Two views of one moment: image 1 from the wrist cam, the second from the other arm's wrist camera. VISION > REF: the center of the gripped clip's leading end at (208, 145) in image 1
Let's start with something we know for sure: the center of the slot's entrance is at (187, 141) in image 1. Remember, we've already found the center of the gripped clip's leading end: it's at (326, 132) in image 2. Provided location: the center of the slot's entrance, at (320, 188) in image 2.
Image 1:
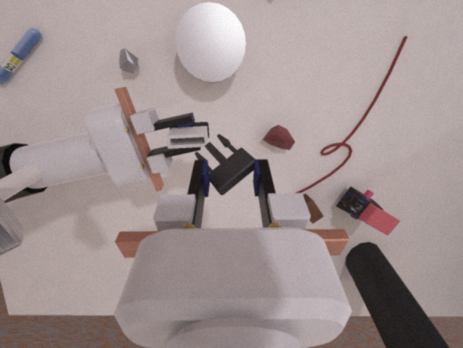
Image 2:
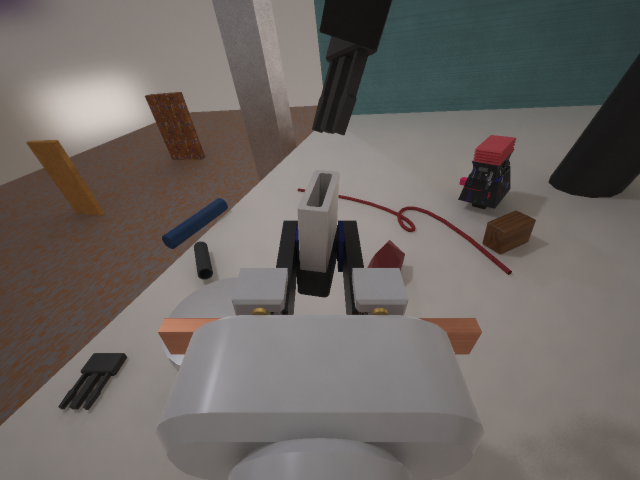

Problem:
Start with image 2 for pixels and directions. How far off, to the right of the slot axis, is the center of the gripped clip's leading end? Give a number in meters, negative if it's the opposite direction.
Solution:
+0.0022
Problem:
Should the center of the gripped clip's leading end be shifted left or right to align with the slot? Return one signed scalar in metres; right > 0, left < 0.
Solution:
-0.0022
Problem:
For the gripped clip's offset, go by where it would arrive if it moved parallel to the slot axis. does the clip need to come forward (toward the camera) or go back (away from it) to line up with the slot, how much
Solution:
forward, 16.5 mm
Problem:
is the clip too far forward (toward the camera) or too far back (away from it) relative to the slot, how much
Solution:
too far back, 16.5 mm
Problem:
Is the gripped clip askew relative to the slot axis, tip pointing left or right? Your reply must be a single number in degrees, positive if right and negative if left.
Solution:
-16
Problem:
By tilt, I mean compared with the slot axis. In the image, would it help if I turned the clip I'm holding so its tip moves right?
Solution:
Yes
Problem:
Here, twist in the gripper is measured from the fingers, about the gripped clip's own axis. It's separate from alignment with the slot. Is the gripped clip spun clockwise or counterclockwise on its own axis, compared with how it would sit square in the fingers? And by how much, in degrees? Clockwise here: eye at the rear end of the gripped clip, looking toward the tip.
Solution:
counterclockwise, 26°
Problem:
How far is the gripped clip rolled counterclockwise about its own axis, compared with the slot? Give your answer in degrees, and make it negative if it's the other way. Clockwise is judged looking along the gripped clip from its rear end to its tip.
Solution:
+30
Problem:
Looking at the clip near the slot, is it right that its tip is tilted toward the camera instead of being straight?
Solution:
Yes
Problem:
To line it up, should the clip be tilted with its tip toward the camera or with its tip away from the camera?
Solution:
Tilt it 22° with its tip away from the camera.
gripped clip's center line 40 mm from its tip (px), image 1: (235, 174)
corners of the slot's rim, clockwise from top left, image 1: (169, 138), (204, 136), (204, 143), (170, 145)
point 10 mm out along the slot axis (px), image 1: (186, 144)
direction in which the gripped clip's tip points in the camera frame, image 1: [-0.50, -0.54, 0.68]
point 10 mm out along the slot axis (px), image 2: (320, 163)
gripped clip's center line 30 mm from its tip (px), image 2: (350, 49)
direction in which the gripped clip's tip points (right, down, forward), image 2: [-0.28, 0.92, 0.26]
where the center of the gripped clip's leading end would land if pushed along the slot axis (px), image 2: (326, 170)
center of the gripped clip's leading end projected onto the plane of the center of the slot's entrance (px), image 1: (208, 139)
